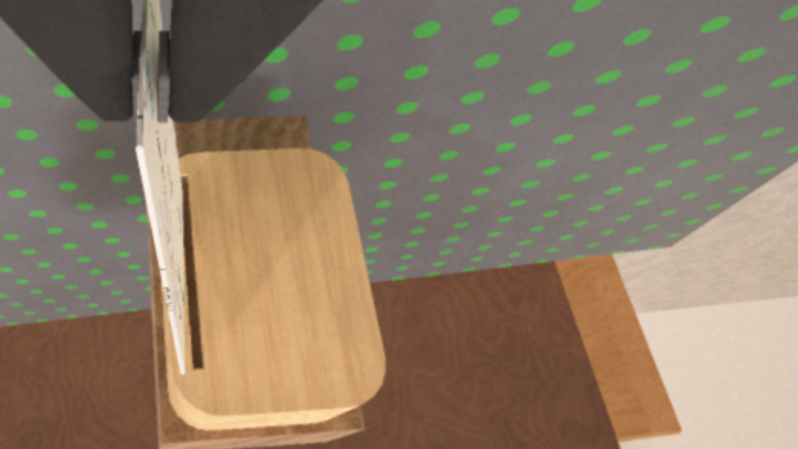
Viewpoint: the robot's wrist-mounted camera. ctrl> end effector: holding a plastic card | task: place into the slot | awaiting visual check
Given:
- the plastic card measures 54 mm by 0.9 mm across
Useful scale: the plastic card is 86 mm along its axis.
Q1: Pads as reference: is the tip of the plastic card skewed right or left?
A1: Right
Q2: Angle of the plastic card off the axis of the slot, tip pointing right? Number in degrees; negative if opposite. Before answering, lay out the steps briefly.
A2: Tip at (181, 275)
50 mm back along its center line: (164, 158)
If it were straight, that would be at (194, 197)
The difference has a component of 36.6 px left
At about 4.93 px/mm, that's 36.6 / 4.93 = 7.4 mm
Its back end leans asin(7.4 / 50) = 9° that way, so its tip points right
=> 9
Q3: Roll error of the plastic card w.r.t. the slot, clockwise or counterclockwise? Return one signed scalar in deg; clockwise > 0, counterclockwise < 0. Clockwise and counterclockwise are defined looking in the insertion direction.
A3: 3
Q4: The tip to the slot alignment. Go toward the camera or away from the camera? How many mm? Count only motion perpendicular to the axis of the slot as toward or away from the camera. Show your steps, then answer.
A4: Tip at (181, 275), slot at (190, 265)
Gap along the axis ≈ 5.2 mm
Pushed straight in, it lands at (180, 280)
Its miss has a component of 17.3 px toward the camera
Scale that way ≈ 3.48 px/mm
Offset = 17.3 / 3.48 = 5.0 mm
=> Away, 5.0 mm
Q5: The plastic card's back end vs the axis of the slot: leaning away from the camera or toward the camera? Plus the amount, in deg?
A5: Away, 10 degrees
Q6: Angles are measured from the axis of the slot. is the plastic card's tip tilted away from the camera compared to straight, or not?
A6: no
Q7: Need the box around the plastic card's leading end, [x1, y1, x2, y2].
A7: [179, 196, 184, 369]
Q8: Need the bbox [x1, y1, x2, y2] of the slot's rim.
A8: [177, 174, 204, 369]
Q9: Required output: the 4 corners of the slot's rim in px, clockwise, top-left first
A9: (177, 175), (187, 174), (204, 368), (193, 369)
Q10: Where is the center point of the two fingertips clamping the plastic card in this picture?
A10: (150, 100)
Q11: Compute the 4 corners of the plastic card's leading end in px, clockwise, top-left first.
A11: (179, 196), (182, 196), (184, 369), (181, 369)
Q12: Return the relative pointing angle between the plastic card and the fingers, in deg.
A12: 13 degrees
